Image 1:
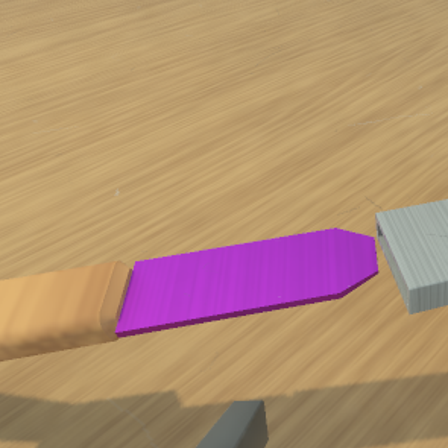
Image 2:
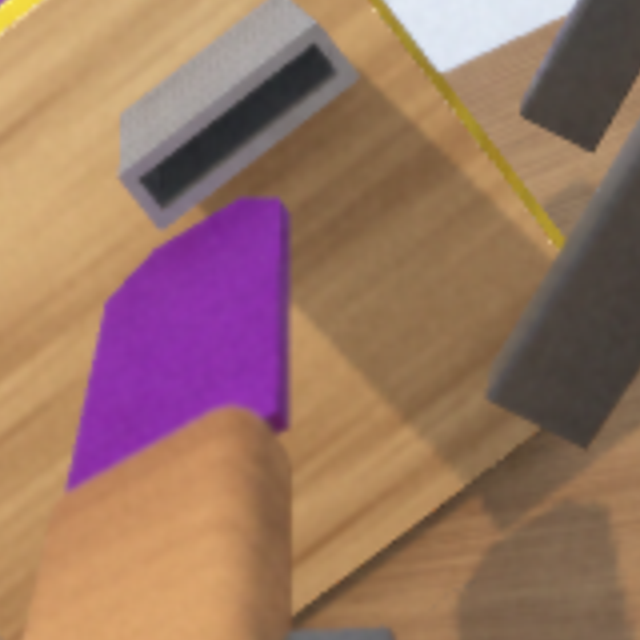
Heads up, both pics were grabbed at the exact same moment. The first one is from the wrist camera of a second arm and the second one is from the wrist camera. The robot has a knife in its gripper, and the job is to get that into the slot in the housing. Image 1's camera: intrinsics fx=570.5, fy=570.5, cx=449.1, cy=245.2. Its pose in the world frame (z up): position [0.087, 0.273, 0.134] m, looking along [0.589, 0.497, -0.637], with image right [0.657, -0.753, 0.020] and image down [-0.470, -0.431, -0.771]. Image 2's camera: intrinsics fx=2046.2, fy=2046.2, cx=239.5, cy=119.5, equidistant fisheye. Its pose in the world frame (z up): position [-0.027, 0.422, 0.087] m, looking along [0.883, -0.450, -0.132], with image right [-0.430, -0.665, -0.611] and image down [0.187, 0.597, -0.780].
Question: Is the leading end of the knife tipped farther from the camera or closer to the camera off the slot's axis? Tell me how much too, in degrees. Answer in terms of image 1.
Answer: closer, 12°
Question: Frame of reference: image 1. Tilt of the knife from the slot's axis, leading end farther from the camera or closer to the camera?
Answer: closer
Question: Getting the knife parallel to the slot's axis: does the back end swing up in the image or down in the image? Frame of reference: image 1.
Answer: down
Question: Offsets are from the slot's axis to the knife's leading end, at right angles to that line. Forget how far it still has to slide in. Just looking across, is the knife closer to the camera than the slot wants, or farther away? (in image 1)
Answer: farther away
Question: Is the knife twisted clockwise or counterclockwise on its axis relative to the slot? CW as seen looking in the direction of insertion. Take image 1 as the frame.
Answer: clockwise
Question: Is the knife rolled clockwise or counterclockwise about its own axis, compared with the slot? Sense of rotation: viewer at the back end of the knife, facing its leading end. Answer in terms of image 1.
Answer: clockwise
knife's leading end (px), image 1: (376, 254)
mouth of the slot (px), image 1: (391, 260)
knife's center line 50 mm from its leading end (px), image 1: (132, 297)
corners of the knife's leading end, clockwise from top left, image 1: (374, 237), (374, 240), (378, 273), (378, 270)
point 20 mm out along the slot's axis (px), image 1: (286, 283)
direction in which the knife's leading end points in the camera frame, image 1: [0.98, -0.17, 0.08]
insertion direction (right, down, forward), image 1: [0.94, -0.20, 0.28]
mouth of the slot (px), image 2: (238, 127)
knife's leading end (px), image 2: (200, 226)
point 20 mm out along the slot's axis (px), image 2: (251, 157)
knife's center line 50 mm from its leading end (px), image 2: (171, 476)
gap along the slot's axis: 1.1 mm
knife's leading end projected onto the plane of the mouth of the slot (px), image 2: (200, 224)
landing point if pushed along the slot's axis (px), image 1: (381, 253)
